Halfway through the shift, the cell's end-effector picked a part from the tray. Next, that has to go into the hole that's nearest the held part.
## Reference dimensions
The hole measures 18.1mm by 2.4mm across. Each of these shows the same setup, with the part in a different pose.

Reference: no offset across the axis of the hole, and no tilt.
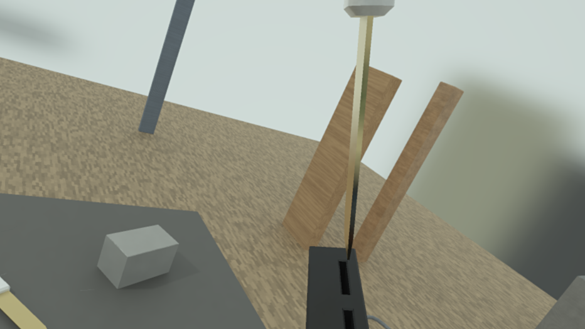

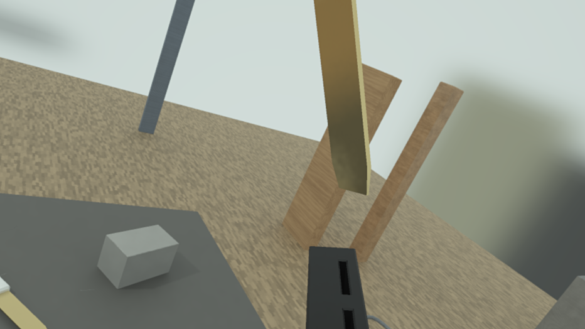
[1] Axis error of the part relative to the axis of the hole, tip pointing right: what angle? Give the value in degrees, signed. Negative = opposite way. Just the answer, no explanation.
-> +10.2
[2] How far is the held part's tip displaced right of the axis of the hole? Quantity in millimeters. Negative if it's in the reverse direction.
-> +0.5
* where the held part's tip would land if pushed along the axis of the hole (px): (345, 276)
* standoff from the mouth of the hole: 29.5 mm

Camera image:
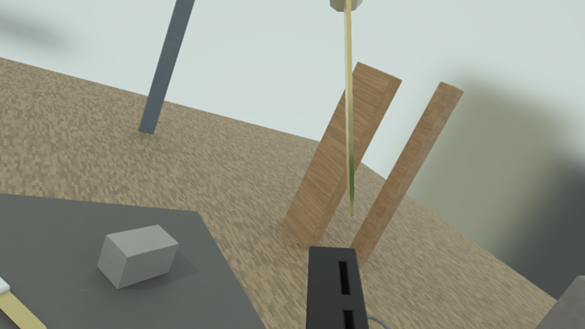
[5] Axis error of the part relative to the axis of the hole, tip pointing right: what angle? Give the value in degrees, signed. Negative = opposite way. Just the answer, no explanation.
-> +5.7
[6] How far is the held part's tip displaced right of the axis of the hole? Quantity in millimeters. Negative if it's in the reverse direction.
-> +0.3
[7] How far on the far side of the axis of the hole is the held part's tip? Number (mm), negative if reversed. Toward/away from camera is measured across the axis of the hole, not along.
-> +6.4
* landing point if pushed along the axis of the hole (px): (346, 265)
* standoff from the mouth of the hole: 19.2 mm

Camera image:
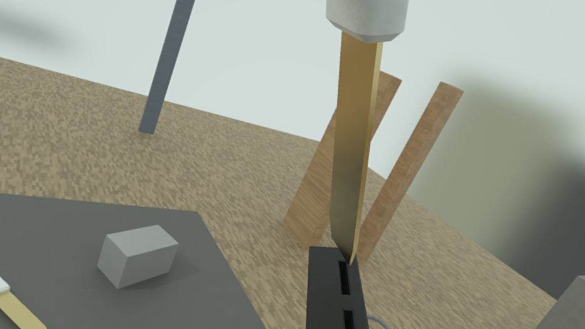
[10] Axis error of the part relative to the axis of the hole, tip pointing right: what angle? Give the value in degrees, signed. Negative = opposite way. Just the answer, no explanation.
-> -0.7
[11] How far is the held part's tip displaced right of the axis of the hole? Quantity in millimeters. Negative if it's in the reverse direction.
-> -1.8
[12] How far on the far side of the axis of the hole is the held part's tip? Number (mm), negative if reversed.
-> +1.1
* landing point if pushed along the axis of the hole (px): (339, 273)
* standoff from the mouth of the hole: 8.5 mm

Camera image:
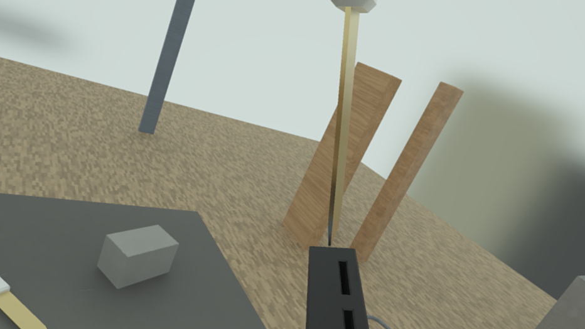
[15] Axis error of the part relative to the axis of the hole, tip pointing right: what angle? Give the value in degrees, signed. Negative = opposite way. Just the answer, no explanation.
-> -0.9
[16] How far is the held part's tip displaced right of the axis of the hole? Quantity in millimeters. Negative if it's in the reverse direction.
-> -4.4
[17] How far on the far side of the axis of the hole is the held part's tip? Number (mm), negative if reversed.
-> +3.0
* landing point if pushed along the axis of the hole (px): (331, 269)
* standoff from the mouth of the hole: 12.2 mm

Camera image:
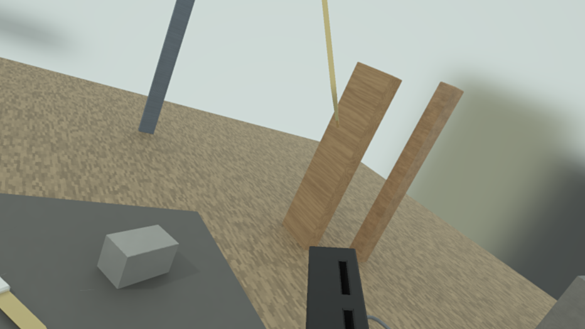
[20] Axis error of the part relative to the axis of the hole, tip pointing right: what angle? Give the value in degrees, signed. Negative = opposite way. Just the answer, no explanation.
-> +10.1
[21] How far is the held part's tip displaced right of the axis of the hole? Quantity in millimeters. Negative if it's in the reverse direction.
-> -5.2
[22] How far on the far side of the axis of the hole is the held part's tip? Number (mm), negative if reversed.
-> -4.2
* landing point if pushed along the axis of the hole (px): (327, 281)
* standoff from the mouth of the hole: 50.1 mm

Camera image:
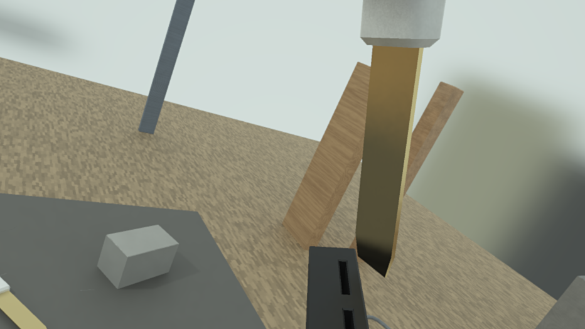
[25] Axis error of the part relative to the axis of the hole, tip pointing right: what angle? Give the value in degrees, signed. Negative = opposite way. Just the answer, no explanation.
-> 0.0
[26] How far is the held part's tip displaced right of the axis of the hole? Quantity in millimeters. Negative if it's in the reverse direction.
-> +8.1
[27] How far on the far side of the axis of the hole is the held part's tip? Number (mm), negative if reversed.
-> +2.5
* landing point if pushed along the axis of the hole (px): (370, 275)
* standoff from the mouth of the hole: 3.4 mm
